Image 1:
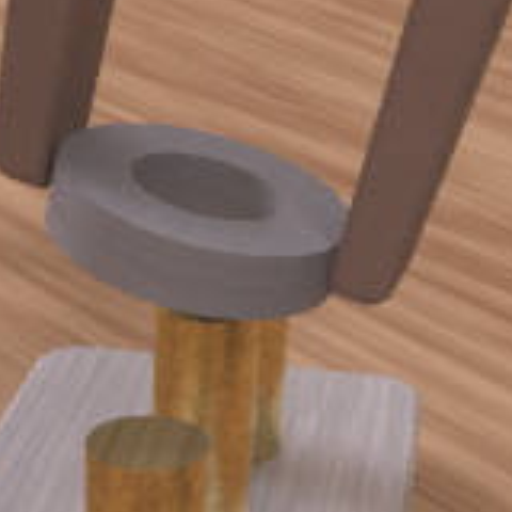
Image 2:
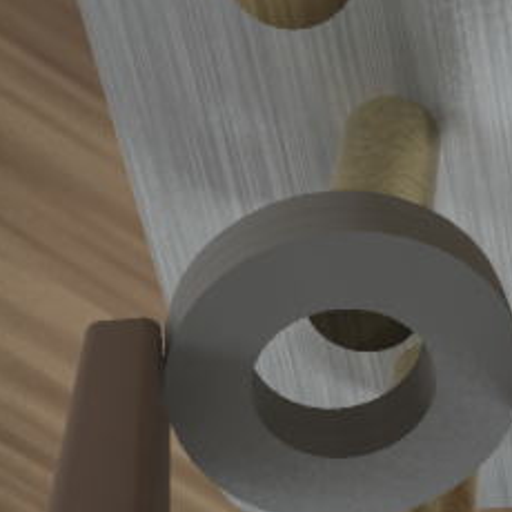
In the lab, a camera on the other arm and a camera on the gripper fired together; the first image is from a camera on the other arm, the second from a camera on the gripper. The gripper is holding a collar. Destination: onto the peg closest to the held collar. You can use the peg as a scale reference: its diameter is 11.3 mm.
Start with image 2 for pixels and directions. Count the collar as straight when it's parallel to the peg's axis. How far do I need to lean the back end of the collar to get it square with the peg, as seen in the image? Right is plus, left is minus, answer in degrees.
-12°

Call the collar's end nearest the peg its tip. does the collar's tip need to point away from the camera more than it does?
no

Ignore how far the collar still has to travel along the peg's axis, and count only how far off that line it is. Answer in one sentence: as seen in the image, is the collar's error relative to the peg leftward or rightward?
Its error is leftward.

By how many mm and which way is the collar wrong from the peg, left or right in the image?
2 mm left

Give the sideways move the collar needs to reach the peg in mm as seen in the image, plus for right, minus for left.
+2 mm
